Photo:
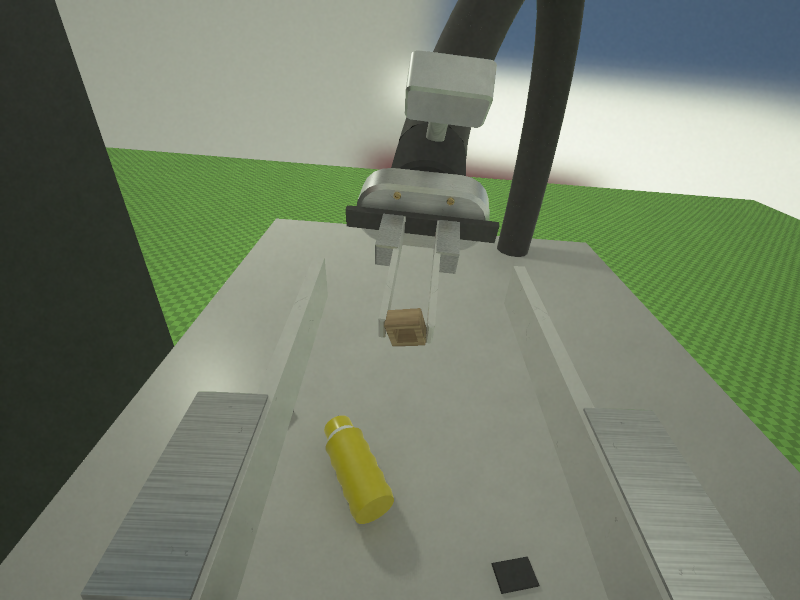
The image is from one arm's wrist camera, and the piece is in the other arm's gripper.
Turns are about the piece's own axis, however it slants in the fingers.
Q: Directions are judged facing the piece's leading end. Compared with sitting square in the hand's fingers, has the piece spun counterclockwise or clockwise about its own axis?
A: counterclockwise

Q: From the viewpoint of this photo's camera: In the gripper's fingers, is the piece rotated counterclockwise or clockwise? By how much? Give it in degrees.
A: 16° counterclockwise

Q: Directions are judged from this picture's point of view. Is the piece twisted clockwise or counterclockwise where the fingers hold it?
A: counterclockwise

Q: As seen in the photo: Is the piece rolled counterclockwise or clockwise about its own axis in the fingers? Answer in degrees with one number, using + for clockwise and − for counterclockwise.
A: -16
